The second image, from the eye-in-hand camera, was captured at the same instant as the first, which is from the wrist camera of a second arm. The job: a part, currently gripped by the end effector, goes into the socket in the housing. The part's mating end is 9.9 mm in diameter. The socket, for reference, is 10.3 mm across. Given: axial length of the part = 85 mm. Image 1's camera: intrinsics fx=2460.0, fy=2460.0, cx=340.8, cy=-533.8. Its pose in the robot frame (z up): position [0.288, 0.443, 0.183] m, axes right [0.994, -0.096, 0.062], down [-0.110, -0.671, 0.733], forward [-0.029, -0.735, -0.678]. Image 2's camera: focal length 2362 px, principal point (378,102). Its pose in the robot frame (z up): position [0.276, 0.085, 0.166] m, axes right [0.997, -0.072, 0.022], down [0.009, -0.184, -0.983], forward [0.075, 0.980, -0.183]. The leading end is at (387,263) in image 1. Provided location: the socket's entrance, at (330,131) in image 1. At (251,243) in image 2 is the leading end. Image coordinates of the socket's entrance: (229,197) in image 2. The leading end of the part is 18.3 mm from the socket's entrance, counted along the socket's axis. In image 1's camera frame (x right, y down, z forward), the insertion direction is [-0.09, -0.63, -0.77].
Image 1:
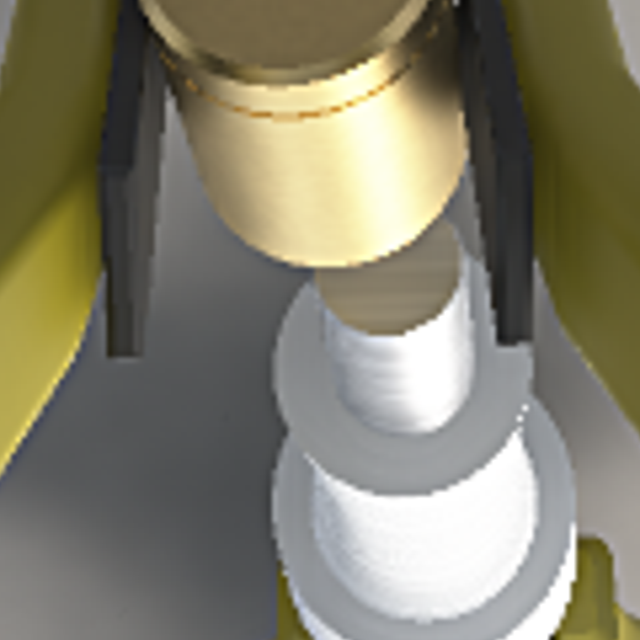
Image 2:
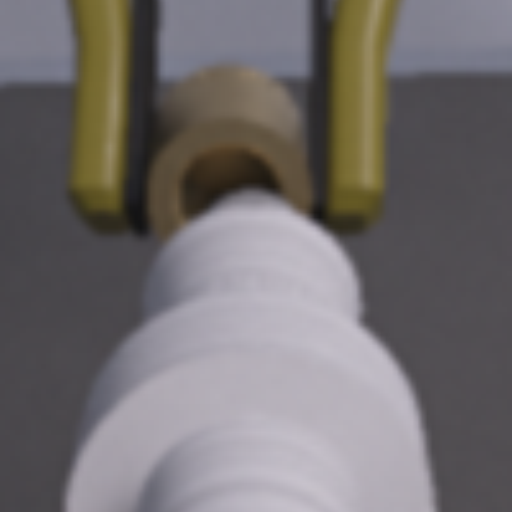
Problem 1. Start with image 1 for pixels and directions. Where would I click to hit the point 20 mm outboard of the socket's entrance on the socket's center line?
(360,261)

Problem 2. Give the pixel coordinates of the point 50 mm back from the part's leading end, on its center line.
(423,500)

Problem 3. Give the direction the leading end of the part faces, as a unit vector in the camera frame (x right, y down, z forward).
[-0.07, -0.63, -0.77]

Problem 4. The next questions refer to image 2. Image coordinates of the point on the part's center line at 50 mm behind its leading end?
(251,456)

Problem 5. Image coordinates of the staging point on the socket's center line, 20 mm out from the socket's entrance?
(231,259)

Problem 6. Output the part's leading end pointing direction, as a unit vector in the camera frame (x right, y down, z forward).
[-0.05, -0.24, 0.97]

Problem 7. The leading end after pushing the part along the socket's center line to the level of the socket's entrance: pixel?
(248,187)

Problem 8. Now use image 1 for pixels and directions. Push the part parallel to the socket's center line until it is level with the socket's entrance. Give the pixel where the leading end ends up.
(363,144)

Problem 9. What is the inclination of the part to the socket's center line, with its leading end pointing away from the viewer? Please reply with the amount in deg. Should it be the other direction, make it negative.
0

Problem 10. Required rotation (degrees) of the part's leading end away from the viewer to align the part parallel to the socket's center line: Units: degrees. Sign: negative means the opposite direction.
0

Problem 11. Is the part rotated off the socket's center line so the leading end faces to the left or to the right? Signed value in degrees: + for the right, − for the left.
1

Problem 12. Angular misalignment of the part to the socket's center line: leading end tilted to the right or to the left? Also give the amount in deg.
Right, 1 degree

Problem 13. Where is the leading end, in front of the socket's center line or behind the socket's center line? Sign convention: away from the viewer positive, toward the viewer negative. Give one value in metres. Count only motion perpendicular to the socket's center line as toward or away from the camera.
-0.001
